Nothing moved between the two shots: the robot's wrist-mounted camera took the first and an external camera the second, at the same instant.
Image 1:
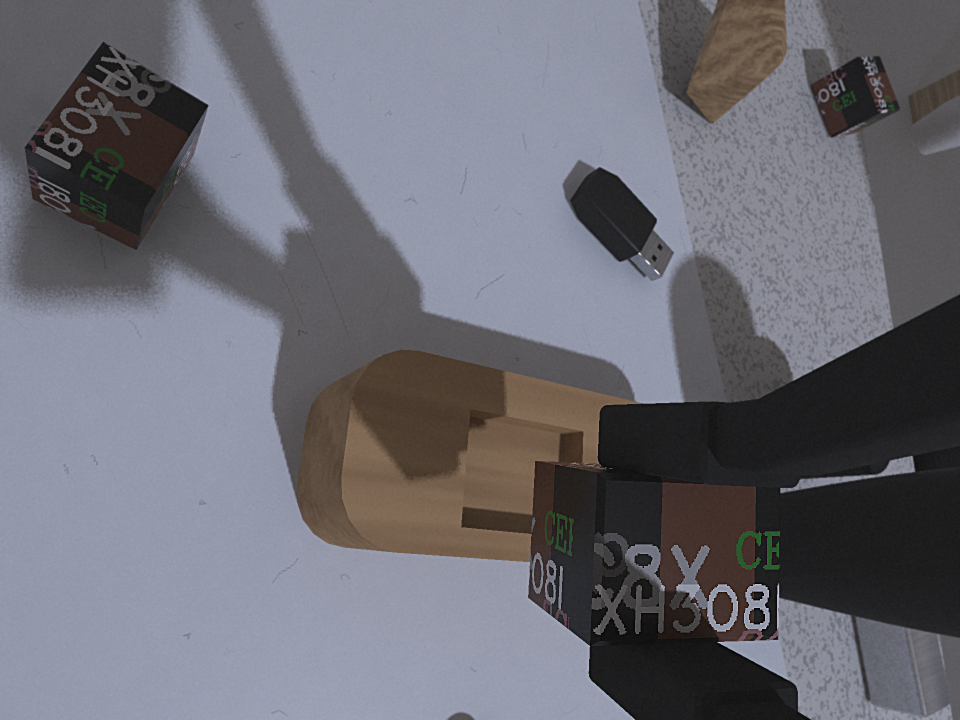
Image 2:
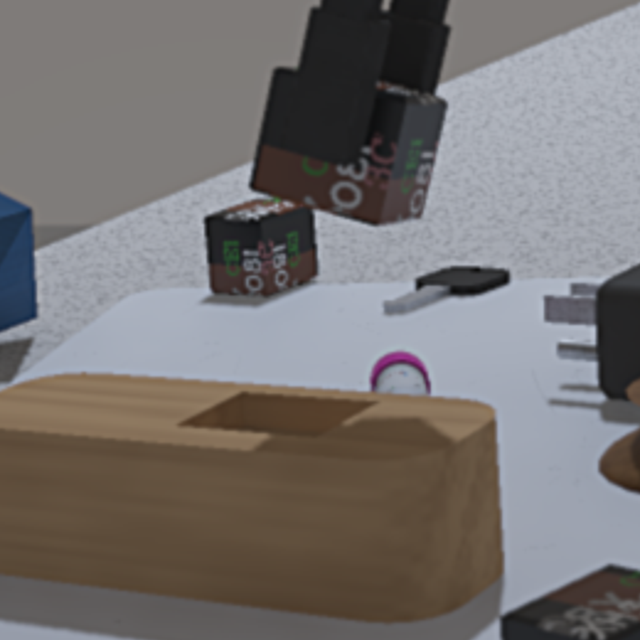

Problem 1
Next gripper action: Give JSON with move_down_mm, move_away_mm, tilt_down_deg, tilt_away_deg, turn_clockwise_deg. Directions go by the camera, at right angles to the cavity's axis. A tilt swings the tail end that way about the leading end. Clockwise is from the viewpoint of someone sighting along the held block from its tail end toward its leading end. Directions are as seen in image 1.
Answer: {"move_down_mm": -10.0, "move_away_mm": 10.2, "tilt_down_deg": -8, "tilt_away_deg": 15, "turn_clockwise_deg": 5}
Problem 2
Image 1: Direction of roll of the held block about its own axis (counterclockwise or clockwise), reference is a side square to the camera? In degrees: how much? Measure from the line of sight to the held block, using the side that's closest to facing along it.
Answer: 17° counterclockwise
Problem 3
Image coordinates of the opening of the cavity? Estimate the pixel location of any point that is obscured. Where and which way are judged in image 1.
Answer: (526, 475)
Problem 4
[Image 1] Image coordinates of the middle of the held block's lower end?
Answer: (608, 529)
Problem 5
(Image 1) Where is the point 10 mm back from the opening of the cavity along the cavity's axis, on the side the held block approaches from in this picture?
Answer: (555, 472)
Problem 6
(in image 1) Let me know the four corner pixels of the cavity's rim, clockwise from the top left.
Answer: (470, 409), (583, 431), (580, 538), (461, 527)
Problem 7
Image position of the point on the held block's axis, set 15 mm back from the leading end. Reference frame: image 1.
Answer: (661, 548)
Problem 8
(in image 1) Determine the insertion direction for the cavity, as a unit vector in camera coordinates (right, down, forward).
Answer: [-0.51, 0.21, 0.84]
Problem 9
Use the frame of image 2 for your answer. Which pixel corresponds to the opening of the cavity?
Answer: (277, 413)
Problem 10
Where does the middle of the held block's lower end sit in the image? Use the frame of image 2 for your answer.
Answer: (334, 206)
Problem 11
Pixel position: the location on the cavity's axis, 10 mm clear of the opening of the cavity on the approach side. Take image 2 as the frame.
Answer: (272, 360)
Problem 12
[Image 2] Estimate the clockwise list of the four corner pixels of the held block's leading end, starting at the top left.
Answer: (252, 191), (295, 187), (415, 221), (376, 227)
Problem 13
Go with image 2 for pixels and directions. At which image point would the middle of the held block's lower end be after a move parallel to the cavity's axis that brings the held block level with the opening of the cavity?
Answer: (349, 400)
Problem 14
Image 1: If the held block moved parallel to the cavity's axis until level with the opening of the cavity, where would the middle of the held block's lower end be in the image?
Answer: (488, 527)
